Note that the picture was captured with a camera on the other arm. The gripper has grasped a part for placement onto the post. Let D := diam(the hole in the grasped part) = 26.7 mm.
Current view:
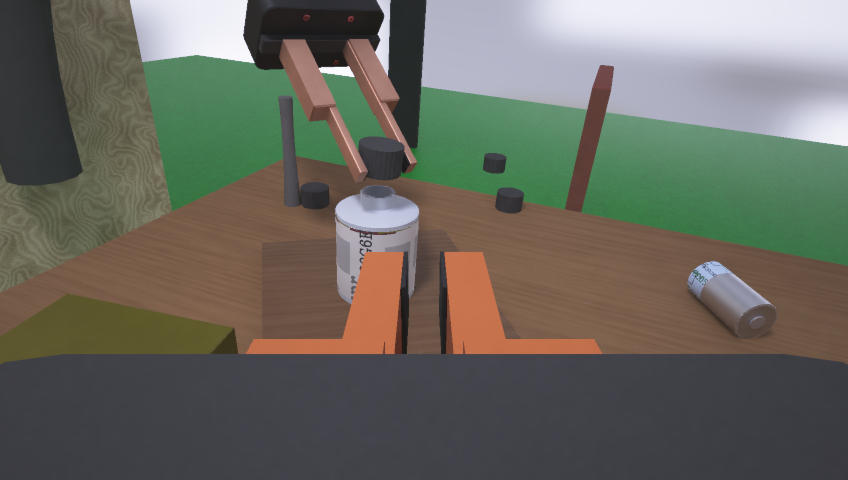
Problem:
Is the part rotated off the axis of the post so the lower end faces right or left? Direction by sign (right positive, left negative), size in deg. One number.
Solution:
-5
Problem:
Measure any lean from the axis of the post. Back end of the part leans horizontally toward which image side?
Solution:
Right
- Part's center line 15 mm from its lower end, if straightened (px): (379, 150)
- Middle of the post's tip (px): (378, 191)
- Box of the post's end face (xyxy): [361, 184, 394, 198]
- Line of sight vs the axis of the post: 67 deg
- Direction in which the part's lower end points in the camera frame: [-0.15, 0.86, 0.48]
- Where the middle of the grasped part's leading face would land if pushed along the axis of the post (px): (378, 193)
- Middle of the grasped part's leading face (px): (378, 171)
